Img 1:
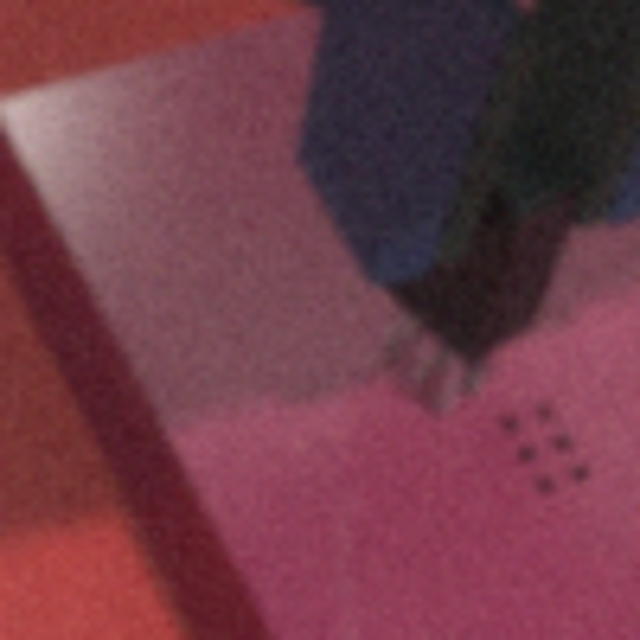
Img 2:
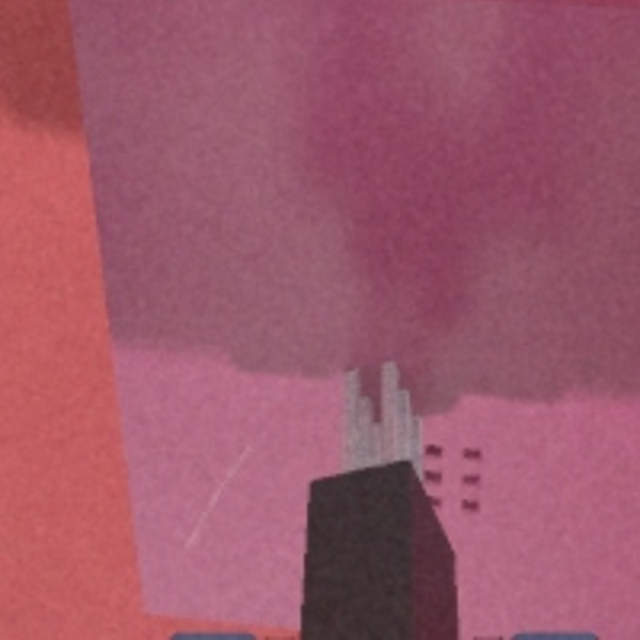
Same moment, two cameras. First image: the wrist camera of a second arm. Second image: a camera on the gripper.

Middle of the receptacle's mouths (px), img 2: [452, 479]
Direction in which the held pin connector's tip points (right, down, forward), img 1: [-0.10, 0.57, 0.81]
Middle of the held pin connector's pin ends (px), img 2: [383, 397]
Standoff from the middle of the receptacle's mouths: 0.3 mm
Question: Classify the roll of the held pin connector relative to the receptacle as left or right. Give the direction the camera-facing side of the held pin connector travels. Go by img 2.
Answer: Left
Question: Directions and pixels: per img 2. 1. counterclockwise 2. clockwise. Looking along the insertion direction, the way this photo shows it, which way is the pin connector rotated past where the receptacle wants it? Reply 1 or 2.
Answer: 1
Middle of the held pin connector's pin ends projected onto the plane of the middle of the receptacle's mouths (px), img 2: [384, 393]
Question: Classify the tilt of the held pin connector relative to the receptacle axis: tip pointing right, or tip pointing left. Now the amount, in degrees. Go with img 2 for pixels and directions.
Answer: Left, 5 deg
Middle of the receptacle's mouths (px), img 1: [544, 447]
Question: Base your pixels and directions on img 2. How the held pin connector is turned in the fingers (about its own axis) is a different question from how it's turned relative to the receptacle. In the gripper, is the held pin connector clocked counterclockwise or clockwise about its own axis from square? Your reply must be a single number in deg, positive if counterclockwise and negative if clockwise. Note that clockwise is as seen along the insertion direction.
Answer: 19
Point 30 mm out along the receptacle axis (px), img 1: [626, 158]
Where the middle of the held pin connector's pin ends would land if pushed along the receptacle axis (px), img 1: [429, 377]
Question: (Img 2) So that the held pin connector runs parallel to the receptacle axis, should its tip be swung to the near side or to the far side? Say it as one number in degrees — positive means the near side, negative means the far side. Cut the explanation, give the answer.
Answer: 1
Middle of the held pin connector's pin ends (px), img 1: [430, 374]
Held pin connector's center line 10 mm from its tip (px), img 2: [383, 564]
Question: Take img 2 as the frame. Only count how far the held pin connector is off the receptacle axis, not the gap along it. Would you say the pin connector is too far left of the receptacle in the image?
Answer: Yes
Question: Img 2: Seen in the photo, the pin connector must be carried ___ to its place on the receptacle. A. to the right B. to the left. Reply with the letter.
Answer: A
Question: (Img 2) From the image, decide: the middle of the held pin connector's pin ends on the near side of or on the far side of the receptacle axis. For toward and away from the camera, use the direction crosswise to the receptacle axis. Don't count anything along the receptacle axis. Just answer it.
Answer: Near side
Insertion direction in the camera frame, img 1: [-0.02, 0.54, 0.84]
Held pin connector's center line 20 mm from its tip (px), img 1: [499, 175]
